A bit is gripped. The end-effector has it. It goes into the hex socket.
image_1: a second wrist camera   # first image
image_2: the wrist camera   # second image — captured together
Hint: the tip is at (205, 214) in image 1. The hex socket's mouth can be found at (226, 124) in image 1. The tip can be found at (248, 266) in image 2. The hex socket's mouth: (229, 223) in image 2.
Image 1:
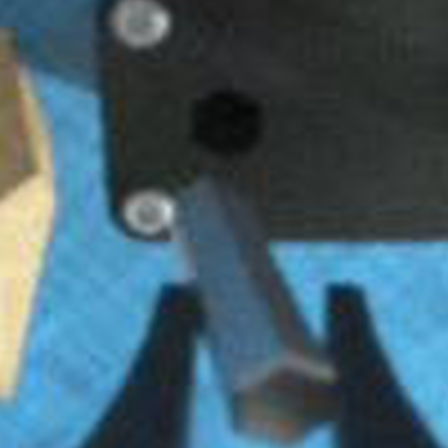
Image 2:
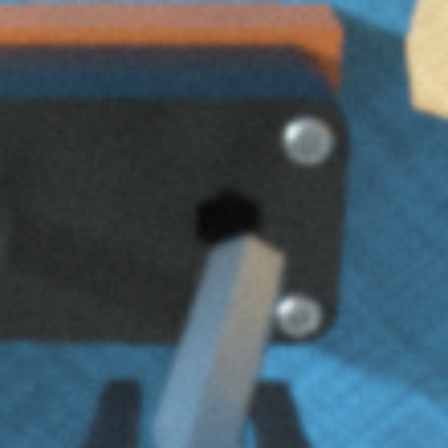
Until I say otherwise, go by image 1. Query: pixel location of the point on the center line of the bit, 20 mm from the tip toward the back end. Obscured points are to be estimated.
(240, 299)

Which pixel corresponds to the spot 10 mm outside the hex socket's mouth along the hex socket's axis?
(223, 164)

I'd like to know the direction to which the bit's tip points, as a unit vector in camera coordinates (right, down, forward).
[-0.22, -0.21, 0.95]

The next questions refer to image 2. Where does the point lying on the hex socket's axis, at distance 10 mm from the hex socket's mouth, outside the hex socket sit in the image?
(231, 258)

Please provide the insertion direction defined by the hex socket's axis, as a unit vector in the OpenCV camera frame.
[-0.01, -0.34, 0.94]

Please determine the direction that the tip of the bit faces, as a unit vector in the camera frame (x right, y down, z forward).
[0.20, -0.46, 0.86]

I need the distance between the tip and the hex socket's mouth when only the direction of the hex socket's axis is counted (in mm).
16.8

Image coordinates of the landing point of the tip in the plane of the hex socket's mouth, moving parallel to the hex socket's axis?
(242, 205)

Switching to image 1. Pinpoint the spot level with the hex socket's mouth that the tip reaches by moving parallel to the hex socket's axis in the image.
(212, 142)

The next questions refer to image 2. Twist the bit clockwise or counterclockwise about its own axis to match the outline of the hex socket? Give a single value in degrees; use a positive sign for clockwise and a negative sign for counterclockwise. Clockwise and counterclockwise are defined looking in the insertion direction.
0

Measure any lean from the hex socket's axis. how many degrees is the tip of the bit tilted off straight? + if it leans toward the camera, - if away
+7°

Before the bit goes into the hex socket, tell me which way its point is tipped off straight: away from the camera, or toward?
Toward

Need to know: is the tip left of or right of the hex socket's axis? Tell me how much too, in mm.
2.0 mm right

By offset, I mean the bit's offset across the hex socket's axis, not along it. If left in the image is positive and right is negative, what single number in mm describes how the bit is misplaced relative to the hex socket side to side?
-2.0 mm

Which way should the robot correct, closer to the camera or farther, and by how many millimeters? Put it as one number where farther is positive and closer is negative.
+2.3 mm

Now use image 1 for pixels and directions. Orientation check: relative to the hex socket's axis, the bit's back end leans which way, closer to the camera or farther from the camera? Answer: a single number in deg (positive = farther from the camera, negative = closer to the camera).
-9

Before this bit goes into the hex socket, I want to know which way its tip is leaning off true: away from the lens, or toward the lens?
Away from the lens

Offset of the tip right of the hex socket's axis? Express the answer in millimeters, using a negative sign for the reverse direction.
-1.5

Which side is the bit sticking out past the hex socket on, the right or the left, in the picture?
left
